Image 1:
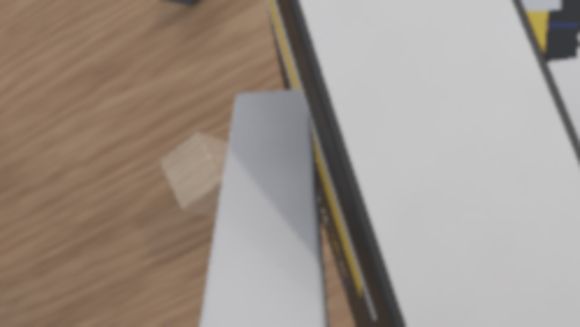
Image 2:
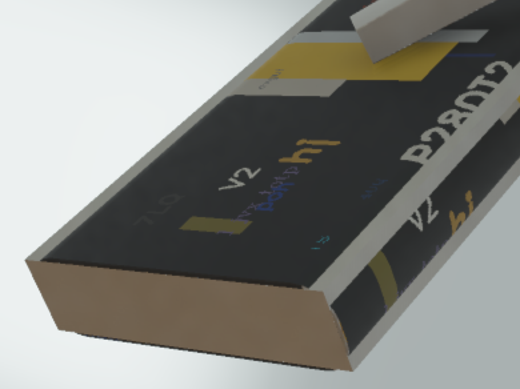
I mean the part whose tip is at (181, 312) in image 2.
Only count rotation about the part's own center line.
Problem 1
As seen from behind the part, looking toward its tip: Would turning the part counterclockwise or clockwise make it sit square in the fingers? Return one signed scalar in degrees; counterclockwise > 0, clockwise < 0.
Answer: -12
